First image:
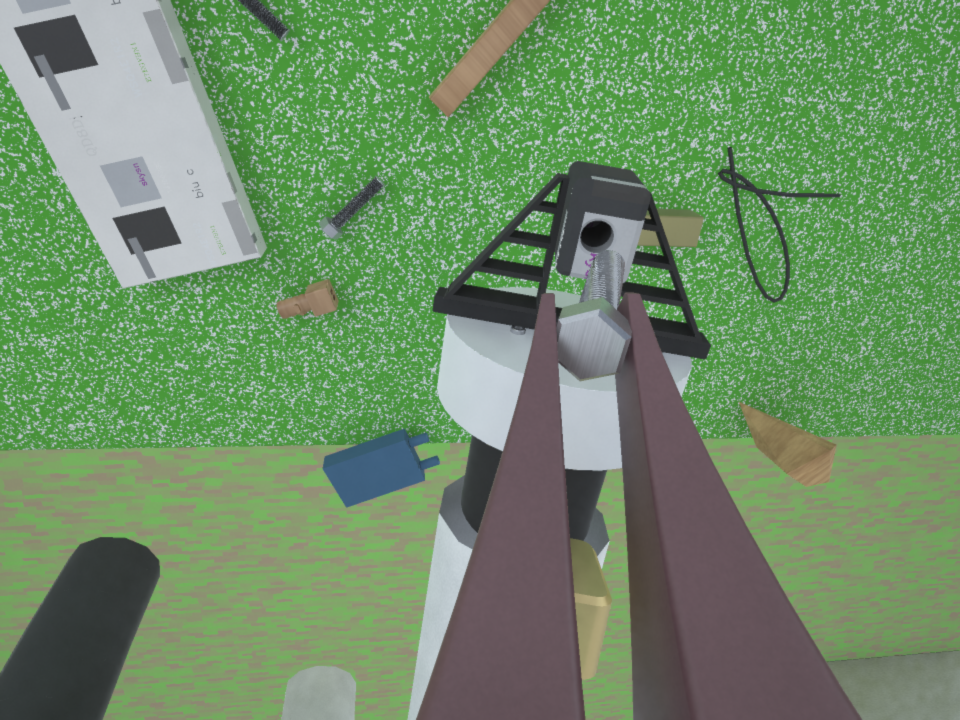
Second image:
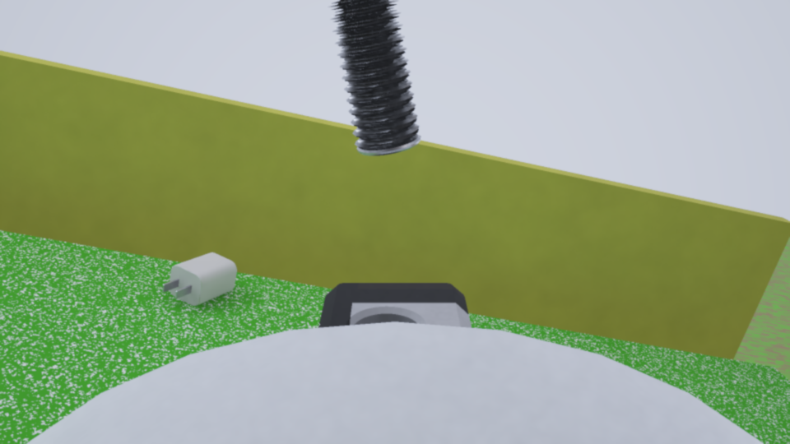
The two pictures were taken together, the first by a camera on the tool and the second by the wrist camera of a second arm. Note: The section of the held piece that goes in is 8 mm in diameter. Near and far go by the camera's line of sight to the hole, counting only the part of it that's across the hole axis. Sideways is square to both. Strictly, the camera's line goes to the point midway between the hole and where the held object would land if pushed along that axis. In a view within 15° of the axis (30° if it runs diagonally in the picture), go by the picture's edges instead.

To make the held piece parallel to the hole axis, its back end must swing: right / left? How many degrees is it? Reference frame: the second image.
10° right
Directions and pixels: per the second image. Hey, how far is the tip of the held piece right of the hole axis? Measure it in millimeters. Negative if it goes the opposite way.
+0.5
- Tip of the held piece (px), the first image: (608, 265)
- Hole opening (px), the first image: (597, 237)
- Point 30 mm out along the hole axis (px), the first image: (608, 274)
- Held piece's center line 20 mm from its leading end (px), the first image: (601, 295)
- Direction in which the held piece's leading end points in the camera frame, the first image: [0.26, -0.45, 0.85]
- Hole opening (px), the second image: (386, 325)
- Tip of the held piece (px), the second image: (389, 146)
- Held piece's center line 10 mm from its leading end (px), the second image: (373, 61)
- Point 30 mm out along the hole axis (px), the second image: (384, 97)
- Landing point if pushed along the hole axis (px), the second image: (389, 324)
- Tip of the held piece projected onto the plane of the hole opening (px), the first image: (599, 237)
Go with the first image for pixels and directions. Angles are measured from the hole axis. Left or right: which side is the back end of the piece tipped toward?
Left
